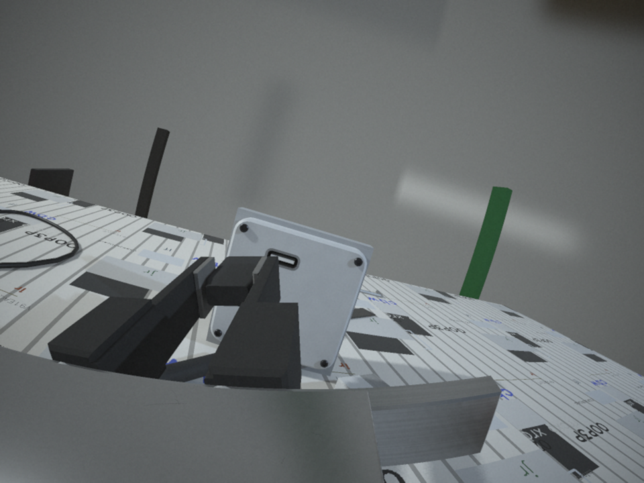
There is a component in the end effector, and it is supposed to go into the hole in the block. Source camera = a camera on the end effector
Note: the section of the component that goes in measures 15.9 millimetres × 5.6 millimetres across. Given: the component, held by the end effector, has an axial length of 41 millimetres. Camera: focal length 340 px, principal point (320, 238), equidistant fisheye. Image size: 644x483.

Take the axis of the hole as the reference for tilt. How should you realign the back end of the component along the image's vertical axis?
Tilt it up
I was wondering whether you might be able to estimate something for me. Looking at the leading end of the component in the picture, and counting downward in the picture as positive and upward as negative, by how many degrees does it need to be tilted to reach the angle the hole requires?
+6°
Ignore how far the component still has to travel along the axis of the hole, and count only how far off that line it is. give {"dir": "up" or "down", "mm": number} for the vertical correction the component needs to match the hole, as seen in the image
{"dir": "down", "mm": 3.1}
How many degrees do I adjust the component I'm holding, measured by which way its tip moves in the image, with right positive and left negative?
-2°
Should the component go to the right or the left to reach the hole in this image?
The right
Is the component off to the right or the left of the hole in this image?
The left
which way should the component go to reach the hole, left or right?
right
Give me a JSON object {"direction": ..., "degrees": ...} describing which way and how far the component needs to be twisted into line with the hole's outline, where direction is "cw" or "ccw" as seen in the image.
{"direction": "cw", "degrees": 18}
